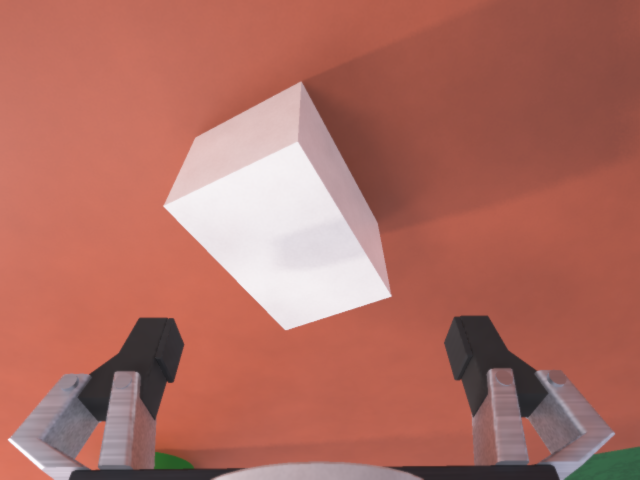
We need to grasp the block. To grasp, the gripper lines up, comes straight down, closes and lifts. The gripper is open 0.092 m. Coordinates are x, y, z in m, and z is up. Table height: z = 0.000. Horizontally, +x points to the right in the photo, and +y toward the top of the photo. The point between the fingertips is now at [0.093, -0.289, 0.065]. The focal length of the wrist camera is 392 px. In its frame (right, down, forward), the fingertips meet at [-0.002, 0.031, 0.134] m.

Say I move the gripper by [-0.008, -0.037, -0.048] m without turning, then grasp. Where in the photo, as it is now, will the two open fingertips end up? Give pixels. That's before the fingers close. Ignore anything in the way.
[206, 293] and [391, 292]

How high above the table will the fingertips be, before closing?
0.017 m

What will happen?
A finger catches its edge, and pushes it aside.
